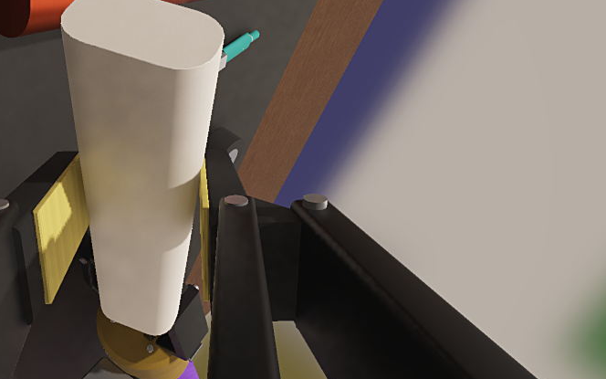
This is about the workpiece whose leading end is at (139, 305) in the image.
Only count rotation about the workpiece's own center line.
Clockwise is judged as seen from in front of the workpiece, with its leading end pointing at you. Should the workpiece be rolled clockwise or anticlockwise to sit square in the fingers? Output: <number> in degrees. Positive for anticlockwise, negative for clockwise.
-20

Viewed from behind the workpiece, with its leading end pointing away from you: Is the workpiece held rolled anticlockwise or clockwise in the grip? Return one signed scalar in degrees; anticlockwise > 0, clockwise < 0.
-20
